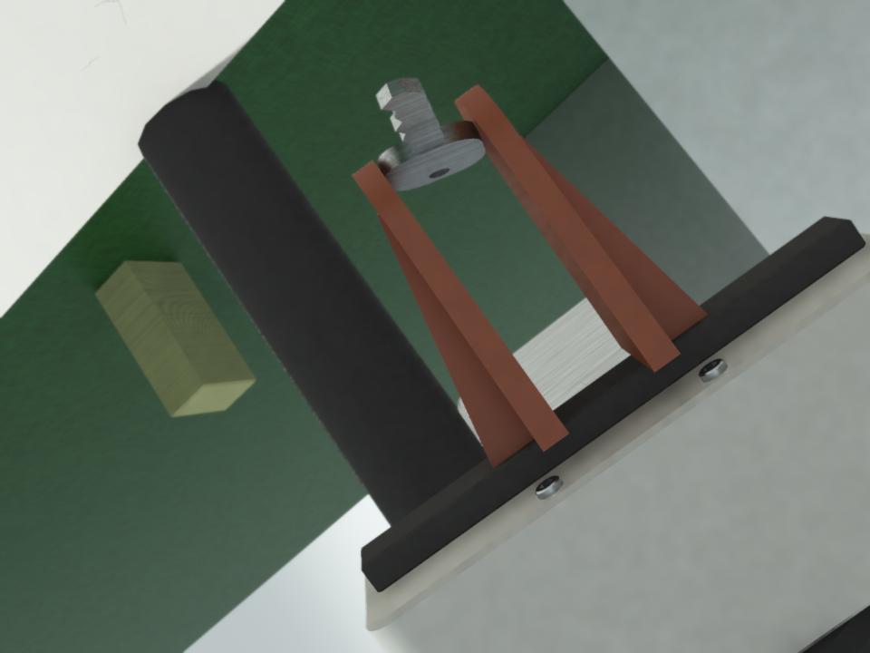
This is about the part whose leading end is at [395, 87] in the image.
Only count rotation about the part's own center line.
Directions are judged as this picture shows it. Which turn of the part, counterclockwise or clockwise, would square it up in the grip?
Counterclockwise
